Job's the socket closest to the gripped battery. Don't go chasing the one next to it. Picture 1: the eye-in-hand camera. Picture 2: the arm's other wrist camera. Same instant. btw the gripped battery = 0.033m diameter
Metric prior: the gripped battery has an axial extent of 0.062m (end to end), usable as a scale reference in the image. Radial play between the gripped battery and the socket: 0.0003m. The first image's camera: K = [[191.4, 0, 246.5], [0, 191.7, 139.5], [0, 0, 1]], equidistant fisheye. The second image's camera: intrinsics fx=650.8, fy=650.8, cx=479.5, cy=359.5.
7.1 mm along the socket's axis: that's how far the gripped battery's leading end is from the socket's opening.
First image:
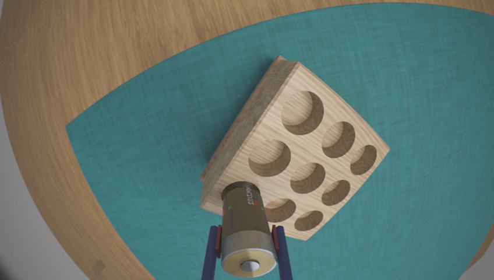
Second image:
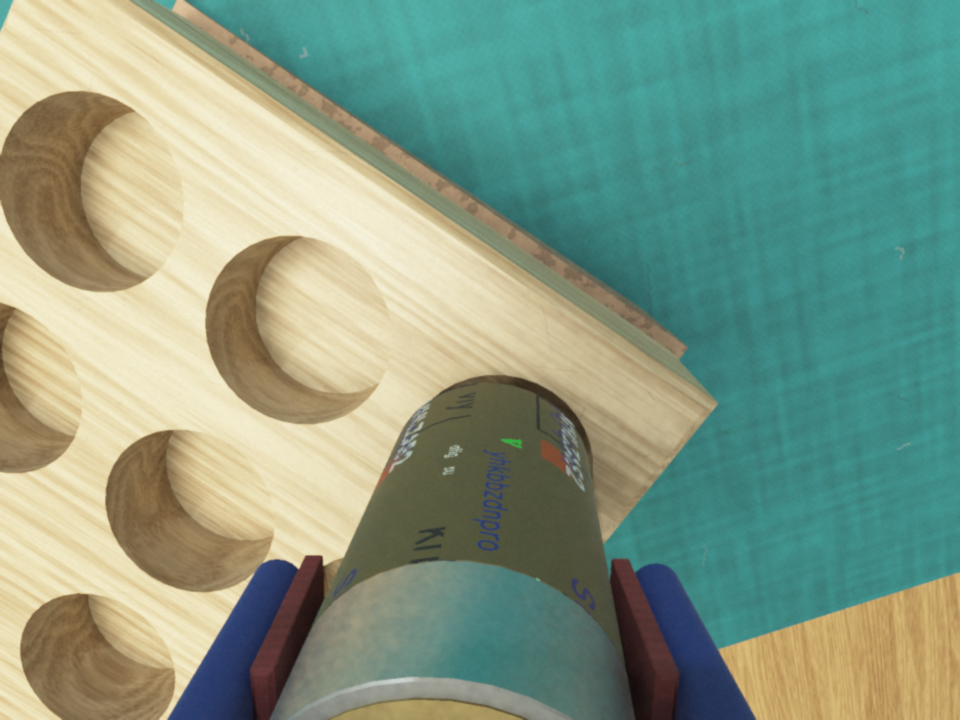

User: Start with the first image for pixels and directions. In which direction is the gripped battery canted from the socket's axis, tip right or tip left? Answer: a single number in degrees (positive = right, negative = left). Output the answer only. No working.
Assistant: 0.8
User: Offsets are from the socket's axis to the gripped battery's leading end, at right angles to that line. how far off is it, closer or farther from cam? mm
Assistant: farther, 1 mm
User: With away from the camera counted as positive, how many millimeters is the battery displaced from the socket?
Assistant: 1 mm
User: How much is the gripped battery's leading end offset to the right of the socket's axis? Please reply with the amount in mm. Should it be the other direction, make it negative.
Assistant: 1
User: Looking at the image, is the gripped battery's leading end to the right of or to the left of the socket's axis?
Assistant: right
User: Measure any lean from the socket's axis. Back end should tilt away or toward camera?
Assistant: away
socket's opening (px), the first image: (241,196)
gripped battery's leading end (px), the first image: (242,203)
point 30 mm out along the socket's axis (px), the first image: (244,223)
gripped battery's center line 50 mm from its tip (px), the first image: (248,251)
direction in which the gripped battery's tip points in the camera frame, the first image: [-0.08, -0.33, 0.94]
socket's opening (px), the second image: (497,466)
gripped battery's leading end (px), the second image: (489,474)
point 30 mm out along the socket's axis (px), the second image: (482,552)
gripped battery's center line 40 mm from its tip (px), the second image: (467,651)
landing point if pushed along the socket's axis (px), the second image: (492,458)
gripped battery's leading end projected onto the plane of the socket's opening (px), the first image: (242,197)
